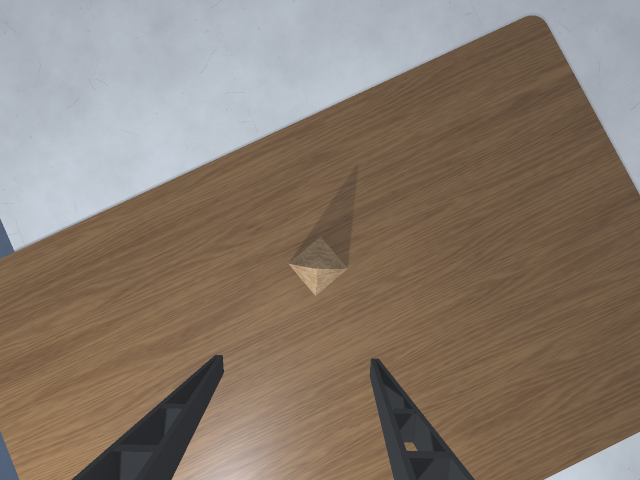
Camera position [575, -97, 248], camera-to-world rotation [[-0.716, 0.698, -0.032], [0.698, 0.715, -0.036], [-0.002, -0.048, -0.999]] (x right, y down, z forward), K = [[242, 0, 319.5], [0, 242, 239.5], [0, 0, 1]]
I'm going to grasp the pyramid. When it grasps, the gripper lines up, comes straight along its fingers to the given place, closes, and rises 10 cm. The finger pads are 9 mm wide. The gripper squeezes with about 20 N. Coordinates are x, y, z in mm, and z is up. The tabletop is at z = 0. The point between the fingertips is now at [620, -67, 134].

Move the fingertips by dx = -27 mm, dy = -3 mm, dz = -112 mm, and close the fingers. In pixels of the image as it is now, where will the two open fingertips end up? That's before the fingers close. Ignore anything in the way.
[290, 285] and [363, 286]

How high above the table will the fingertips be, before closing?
22 mm

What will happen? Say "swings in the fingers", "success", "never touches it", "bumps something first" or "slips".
slips
